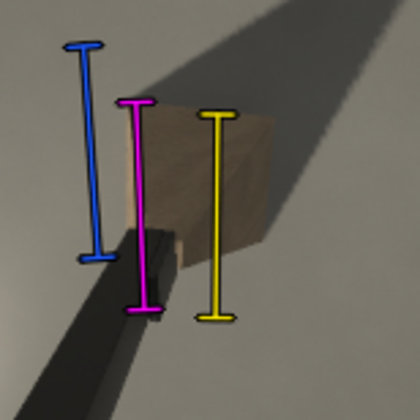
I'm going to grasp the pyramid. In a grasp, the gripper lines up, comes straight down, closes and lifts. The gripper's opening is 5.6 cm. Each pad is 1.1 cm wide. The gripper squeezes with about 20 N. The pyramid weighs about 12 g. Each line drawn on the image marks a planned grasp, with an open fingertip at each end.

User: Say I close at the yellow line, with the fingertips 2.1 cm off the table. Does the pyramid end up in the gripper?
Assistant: Yes
